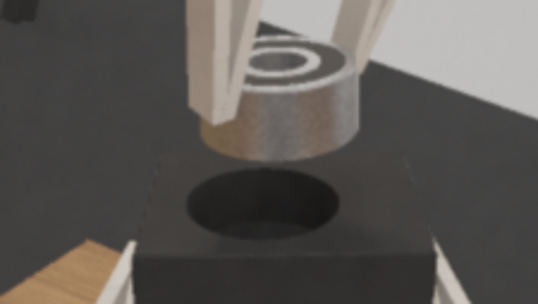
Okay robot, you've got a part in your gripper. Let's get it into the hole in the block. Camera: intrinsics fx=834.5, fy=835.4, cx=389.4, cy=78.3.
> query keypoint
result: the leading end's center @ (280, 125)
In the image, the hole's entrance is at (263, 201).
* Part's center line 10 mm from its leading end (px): (277, 69)
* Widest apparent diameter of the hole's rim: 154 px
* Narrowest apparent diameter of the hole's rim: 72 px
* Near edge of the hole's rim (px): (262, 240)
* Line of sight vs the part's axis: 66 deg
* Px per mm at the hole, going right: 5.8
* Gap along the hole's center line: 15.6 mm
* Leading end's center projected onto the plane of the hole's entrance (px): (278, 209)
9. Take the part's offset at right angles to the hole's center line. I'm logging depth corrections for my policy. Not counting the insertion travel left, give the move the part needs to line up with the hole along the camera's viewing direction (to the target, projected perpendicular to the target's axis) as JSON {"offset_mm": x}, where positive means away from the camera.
{"offset_mm": 3.2}
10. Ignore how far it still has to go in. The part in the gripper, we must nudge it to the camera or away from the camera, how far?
Away from the camera, 3.2 mm.
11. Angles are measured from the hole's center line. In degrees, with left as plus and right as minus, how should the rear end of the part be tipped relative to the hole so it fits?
-3°
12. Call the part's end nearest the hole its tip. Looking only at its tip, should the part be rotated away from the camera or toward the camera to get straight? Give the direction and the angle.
Toward the camera, 2°
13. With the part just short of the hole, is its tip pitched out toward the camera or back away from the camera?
Back away from the camera
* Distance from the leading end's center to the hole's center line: 4.1 mm
